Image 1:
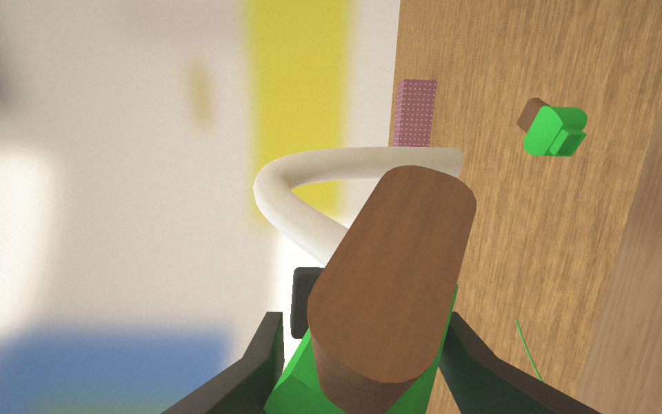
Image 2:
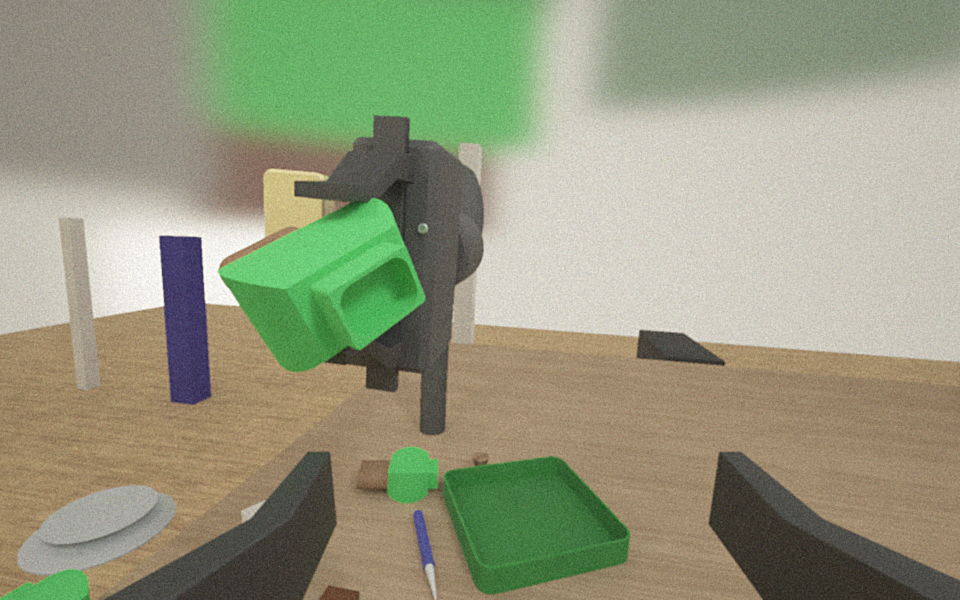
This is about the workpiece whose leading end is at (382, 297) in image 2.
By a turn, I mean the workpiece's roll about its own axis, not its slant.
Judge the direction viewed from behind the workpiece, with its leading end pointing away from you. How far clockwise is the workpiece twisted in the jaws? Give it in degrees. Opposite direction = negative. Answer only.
28
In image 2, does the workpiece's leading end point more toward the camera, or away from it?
Toward
